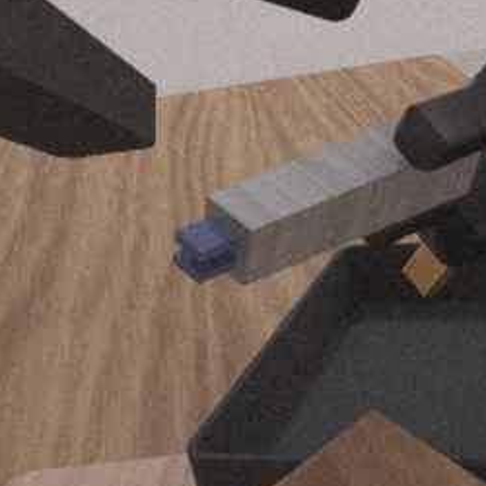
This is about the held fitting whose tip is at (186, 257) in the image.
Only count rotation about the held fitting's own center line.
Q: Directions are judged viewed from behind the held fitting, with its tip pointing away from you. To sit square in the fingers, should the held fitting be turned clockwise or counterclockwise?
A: counterclockwise

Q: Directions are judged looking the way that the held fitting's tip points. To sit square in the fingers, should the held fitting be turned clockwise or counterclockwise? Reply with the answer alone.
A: counterclockwise

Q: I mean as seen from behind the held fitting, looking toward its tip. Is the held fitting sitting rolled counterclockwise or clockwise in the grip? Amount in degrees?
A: clockwise, 17 degrees
